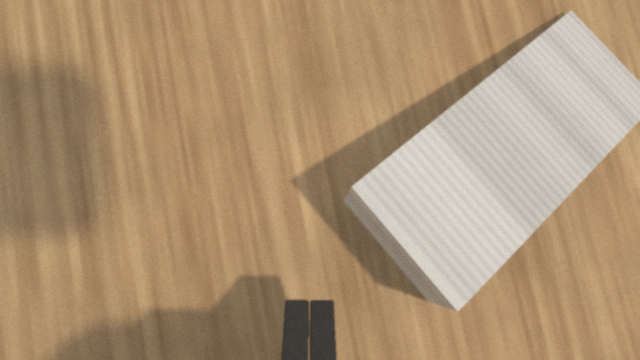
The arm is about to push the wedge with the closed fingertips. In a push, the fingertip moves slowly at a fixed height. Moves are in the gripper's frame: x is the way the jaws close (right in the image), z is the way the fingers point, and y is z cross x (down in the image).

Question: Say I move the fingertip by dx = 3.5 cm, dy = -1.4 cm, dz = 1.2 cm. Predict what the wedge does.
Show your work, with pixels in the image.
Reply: The push goes from [309, 321] to [459, 243].
In the image, it goes mostly right.
The center of mass is at [481, 172]. Projected to the push's height, it's at [496, 164].
The push's line passes below the center of mass.
Pushing right, below the center of mass, turns it counterclockwise.
Answer: It slides, and turns counterclockwise by about 10° (seen from above).

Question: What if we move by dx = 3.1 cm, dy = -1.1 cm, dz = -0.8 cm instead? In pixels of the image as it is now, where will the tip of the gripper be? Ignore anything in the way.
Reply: [457, 315]

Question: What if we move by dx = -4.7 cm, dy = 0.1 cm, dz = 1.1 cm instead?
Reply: [121, 290]
